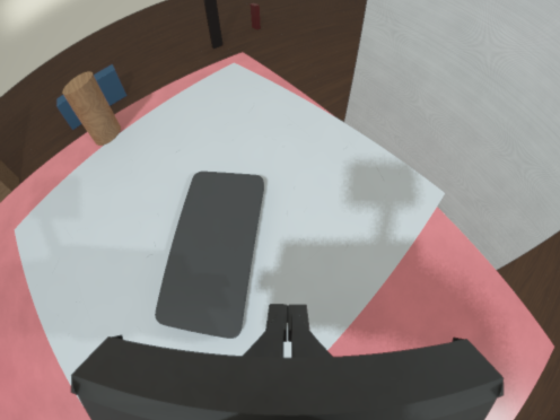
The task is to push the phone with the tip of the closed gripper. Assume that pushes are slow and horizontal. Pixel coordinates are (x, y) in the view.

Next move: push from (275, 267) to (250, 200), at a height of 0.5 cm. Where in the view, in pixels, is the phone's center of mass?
(212, 245)

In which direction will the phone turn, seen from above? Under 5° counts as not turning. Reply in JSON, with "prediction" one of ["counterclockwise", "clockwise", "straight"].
{"prediction": "counterclockwise"}
